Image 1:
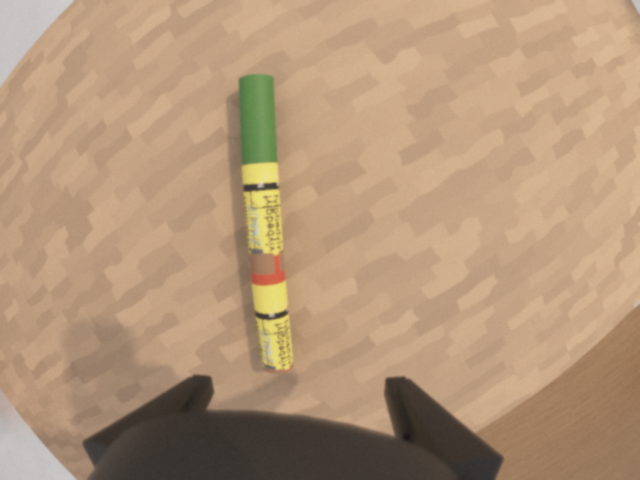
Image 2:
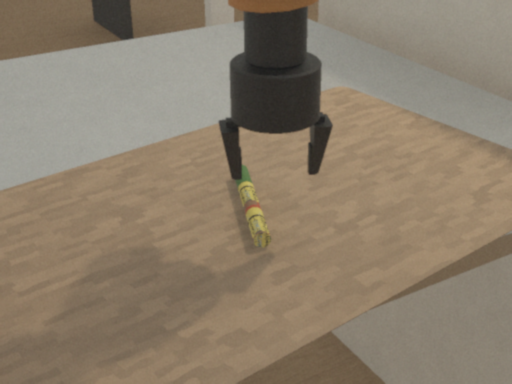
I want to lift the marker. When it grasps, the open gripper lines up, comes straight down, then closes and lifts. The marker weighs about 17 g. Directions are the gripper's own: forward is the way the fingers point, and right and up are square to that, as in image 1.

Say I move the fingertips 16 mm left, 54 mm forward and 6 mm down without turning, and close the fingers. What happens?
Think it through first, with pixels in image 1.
Open fingertips: [217, 333] and [334, 335]
Their height above the table: 6 mm
Way in: clear.
The fingers overlap it by 10 mm from their tips.
Width at the pads: 15 mm
Once gripped, the pads press on it head-on.
Weight: about 17 g
Center of mass: [264, 230], 53 mm horizontally from the middle of where it's gripped
The pads can hold that.
Answer: It's held firmly, and lifts cleanly.

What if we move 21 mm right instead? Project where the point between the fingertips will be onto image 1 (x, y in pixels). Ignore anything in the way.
[358, 387]

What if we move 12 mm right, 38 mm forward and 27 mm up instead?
[329, 282]

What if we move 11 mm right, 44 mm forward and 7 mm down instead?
[327, 345]
